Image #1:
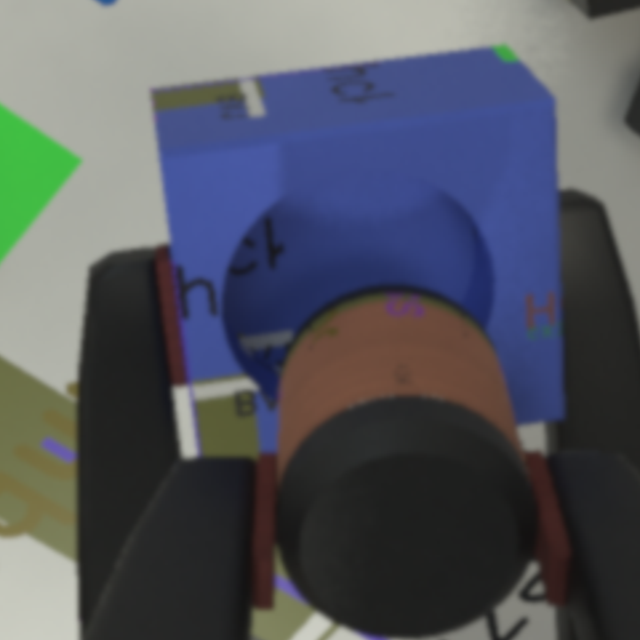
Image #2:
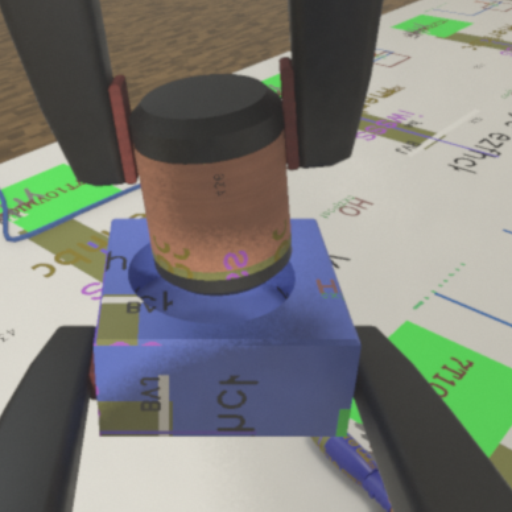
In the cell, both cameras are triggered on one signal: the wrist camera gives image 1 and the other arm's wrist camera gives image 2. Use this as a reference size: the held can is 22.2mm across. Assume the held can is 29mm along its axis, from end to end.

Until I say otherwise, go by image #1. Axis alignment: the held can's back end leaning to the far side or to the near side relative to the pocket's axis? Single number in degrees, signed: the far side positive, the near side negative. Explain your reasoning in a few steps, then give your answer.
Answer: If it were straight, the held can would be seen about 32° from end-on
It's seen about 30° from end-on
Its back end leans 32 - 30 = 2° to the near side, so its leading end points to the far side
So: -2
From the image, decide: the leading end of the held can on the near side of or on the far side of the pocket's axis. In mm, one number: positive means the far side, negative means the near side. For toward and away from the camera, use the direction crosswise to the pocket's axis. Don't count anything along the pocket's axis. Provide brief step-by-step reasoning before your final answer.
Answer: Image #1: leading end at [389, 373], pocket at [360, 299]
Image #2: leading end at [223, 263], pocket at [211, 271]
Let g be the gap along the axis, d the offset away from image #1's camera, and s the offset to the right in image #1
s ≈ 0.0 mm
In image #1 it looks 8.1 mm out along the axis: 0.48 g + 0.88 d = 8.1
In image #2 it looks 1.5 mm out along the axis: 0.83 g - 0.53 d + 0.18 s = 1.5
Solving: g = 5.7 mm, d = 6.1 mm
So: 6.1
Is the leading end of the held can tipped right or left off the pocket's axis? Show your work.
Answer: Leading end at [389, 373]
20 mm back along its center line: [402, 485]
If it were straight, that would be at [432, 485]
The difference has a component of 28.7 px left
At about 11.25 px/mm, that's 28.7 / 11.25 = 2.6 mm
Its back end leans asin(2.6 / 20) = 7° that way, so its leading end points right
So: right
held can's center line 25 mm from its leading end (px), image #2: [206, 120]
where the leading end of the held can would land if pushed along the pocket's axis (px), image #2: [222, 291]
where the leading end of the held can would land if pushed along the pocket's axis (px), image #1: [378, 346]
